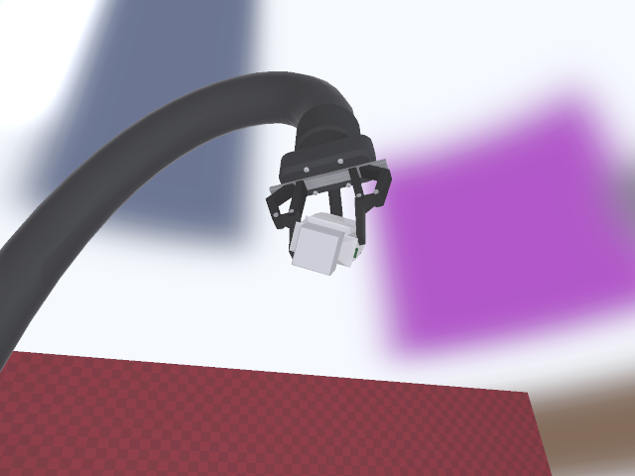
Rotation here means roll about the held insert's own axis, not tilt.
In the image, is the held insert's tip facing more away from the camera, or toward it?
Toward

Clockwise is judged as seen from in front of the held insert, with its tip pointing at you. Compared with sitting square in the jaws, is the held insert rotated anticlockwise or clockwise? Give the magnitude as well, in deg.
28 degrees clockwise

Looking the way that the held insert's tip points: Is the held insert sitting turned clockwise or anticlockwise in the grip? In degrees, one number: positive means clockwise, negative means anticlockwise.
-28

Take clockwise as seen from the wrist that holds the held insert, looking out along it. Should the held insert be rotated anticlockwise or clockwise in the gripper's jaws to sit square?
Clockwise
